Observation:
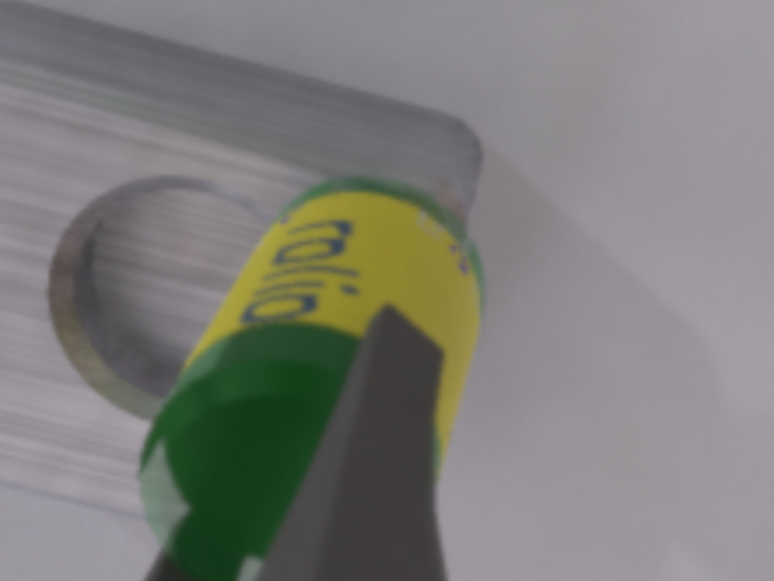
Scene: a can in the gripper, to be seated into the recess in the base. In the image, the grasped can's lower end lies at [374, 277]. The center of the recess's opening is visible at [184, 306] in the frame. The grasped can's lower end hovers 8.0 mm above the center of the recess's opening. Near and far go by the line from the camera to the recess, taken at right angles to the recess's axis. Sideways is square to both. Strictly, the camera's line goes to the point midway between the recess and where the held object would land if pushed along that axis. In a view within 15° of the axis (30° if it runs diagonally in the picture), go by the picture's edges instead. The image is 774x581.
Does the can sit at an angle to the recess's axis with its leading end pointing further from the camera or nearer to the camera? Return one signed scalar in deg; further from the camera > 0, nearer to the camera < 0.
-3
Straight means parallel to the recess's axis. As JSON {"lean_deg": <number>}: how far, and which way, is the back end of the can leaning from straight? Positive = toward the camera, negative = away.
{"lean_deg": -3}
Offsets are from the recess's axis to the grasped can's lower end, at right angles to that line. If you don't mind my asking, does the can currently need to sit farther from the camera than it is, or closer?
farther
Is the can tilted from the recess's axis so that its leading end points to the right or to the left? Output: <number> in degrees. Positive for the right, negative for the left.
1
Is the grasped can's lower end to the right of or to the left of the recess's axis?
Right
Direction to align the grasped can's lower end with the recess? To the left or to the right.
Left
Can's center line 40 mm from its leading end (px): [295, 464]
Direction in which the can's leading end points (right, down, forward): [0.03, -0.43, 0.90]
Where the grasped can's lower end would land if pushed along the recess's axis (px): [384, 251]
